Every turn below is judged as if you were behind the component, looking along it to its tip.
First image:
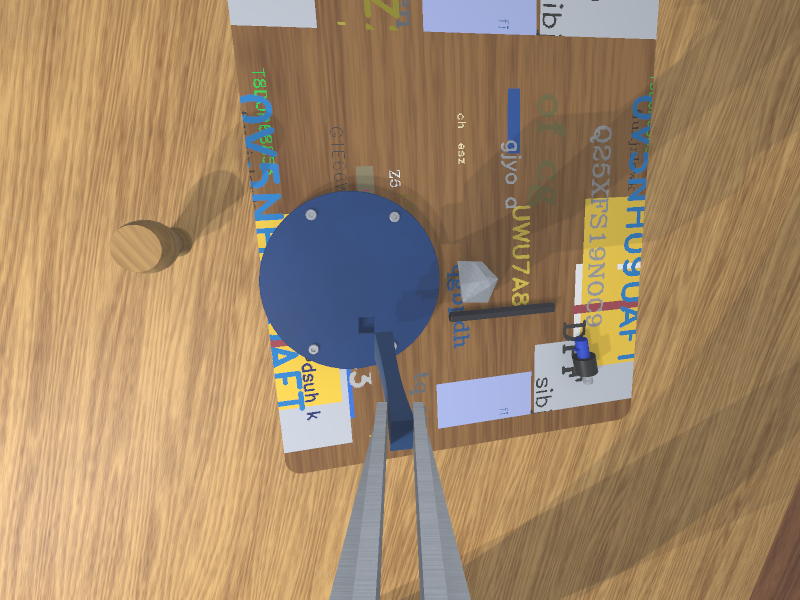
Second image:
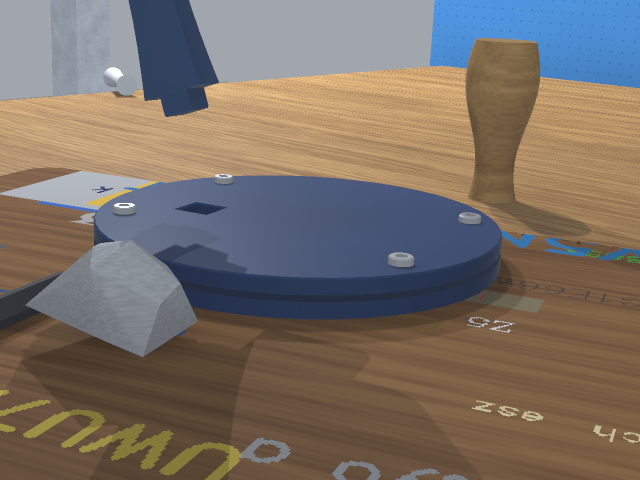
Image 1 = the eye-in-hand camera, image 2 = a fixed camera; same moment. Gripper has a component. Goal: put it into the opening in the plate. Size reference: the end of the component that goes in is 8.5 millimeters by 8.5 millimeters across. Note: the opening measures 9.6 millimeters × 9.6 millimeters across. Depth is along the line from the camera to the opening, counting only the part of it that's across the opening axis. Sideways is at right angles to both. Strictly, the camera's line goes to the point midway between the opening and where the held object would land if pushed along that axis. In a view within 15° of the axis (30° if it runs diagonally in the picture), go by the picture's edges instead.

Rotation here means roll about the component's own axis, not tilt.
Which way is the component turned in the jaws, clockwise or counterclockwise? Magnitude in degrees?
2° clockwise
